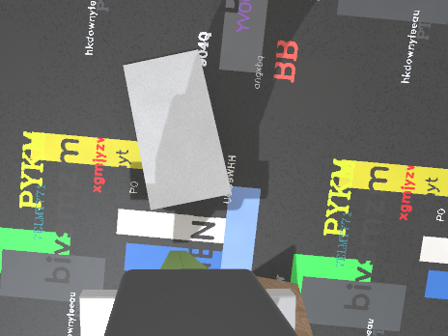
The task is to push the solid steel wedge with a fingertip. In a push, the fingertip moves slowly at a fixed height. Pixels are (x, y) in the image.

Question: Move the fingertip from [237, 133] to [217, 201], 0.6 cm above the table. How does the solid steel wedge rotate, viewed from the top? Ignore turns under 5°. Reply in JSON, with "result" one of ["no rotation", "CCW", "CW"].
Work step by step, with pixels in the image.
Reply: In the image, it goes mostly down.
The center of mass is at [178, 145].
The push's line passes right of the center of mass.
Pushing down, right of the center of mass, turns it clockwise.
Answer: {"result": "CW"}
